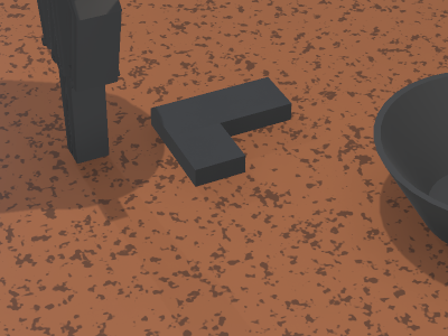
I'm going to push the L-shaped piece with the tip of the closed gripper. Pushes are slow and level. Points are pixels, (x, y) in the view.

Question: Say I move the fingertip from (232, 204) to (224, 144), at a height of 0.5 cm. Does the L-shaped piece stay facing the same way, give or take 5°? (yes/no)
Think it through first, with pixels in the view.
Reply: In the view, it goes mostly up.
The center of mass is at (217, 125).
The push's line passes through the center of mass.
Pushing up, through the center of mass, slides it with almost no turn.
Answer: yes
